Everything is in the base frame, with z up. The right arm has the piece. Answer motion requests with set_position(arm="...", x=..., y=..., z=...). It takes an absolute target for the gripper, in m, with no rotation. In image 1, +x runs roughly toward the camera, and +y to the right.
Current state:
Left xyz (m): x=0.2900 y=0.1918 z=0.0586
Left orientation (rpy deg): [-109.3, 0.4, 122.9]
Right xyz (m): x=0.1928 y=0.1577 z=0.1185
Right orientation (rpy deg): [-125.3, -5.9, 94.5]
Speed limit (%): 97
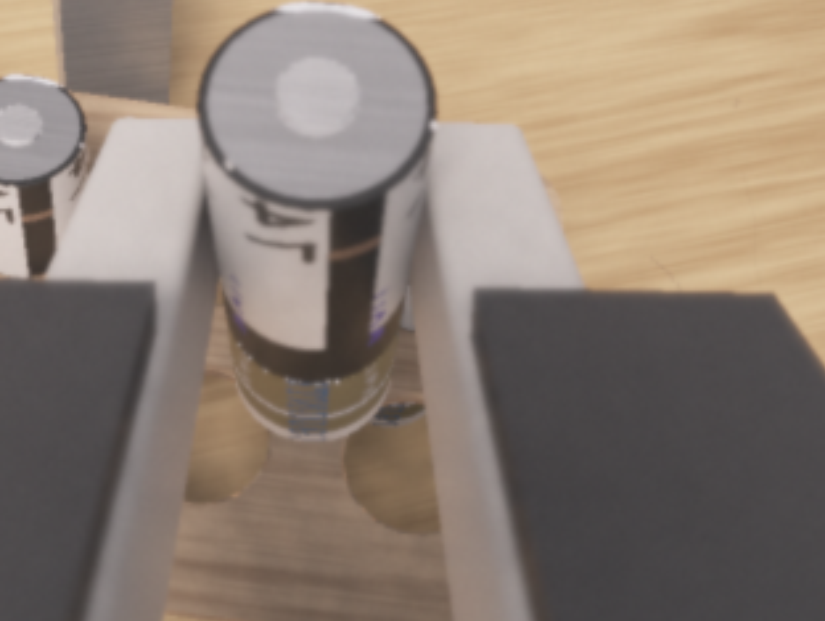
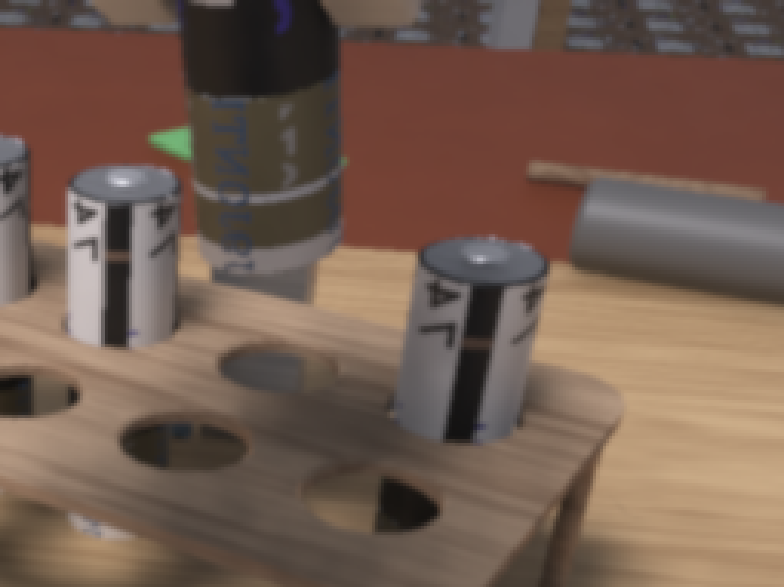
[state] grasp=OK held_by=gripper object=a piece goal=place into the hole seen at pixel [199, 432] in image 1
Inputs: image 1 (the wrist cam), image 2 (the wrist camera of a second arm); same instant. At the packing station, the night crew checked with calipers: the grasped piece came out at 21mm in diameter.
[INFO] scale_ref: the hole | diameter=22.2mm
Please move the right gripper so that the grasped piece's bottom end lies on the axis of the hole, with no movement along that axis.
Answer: set_position(arm="right", x=0.1892, y=0.1436, z=0.1185)
